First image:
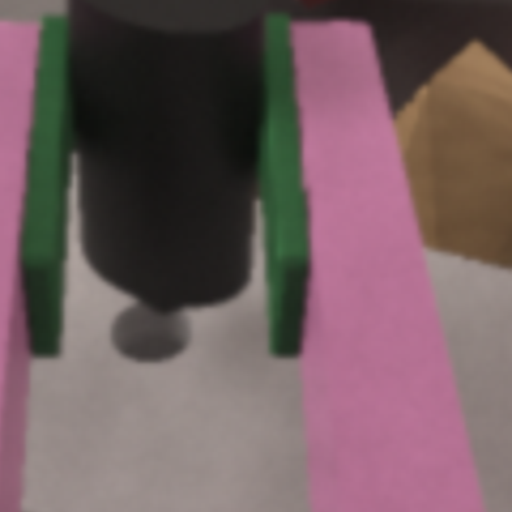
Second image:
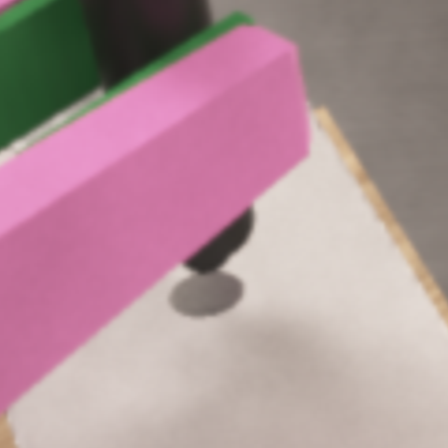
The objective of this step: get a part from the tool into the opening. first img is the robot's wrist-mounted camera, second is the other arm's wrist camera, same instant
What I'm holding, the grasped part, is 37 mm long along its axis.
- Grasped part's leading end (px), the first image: (165, 294)
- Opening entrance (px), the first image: (151, 331)
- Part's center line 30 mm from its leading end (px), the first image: (165, 52)
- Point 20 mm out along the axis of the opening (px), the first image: (137, 177)
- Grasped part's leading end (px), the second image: (206, 258)
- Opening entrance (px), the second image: (206, 293)
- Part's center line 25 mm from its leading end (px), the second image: (156, 51)
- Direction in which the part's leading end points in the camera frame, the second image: [0.08, 0.71, 0.70]
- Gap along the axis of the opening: 5.2 mm
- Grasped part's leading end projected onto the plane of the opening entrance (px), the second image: (215, 300)
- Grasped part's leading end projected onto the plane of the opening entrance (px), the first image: (168, 332)
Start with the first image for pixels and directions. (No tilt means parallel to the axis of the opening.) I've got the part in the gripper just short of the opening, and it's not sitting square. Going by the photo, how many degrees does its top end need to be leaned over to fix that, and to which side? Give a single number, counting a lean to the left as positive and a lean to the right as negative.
2.9°
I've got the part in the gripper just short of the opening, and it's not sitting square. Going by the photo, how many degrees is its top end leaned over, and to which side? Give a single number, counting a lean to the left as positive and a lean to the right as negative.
-2.9°
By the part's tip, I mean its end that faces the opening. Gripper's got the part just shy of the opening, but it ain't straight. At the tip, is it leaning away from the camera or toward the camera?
Away
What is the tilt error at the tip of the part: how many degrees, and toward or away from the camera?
4.0° away from the camera
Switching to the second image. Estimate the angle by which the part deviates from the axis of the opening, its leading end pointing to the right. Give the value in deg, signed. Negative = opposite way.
+1.4
